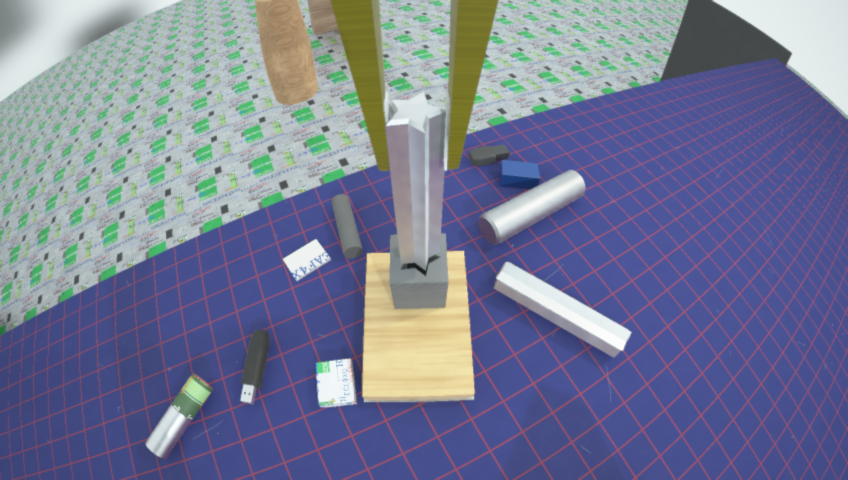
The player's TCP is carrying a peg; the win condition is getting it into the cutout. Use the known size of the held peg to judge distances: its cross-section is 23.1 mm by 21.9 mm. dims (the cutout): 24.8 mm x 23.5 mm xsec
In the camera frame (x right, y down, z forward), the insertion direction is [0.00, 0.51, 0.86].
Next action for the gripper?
It's lined up and straight, so slide it straight in.
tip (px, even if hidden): (418, 253)
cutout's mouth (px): (418, 257)
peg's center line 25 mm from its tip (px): (417, 229)
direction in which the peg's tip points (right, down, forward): [0.00, 0.51, 0.86]
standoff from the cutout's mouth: 5.2 mm
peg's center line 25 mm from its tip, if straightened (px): (417, 229)
